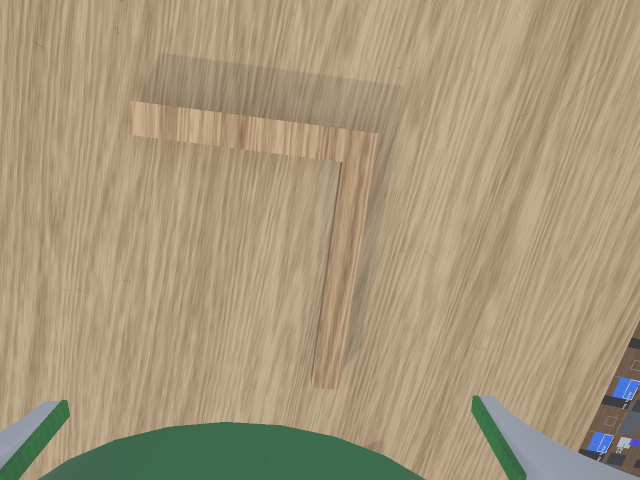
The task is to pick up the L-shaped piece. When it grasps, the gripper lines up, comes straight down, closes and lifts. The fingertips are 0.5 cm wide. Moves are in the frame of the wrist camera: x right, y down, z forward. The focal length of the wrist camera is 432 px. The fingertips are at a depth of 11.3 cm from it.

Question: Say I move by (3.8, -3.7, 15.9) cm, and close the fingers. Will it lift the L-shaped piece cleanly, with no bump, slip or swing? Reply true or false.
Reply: true

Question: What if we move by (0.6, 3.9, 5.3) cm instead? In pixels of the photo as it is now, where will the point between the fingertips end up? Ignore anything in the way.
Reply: (303, 452)

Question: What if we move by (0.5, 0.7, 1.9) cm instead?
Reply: (296, 404)
